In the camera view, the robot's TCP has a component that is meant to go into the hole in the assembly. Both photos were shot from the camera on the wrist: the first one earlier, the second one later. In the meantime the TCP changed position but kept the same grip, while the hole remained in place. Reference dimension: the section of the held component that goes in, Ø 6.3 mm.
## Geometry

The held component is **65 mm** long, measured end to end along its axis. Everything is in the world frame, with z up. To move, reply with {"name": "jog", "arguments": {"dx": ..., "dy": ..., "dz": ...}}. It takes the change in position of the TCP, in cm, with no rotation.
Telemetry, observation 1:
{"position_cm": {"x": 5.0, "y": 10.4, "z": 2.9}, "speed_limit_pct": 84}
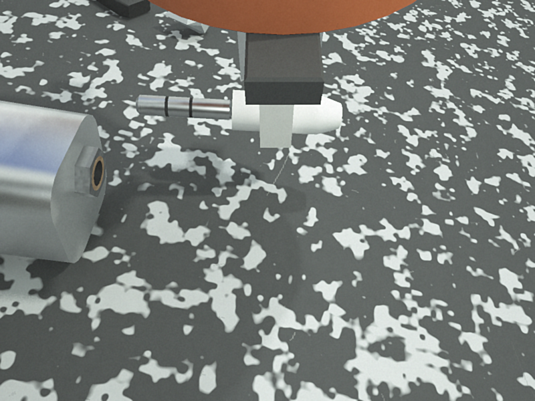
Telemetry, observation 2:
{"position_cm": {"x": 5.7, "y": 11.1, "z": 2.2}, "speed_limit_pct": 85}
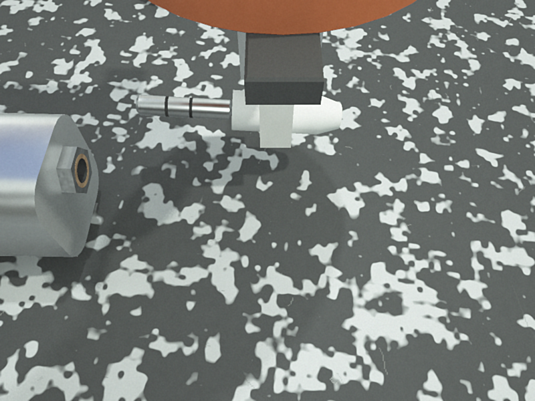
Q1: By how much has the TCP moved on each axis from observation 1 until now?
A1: {"x": 0.7, "y": 0.7, "z": -0.7}
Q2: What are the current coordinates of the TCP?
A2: {"x": 5.7, "y": 11.1, "z": 2.2}
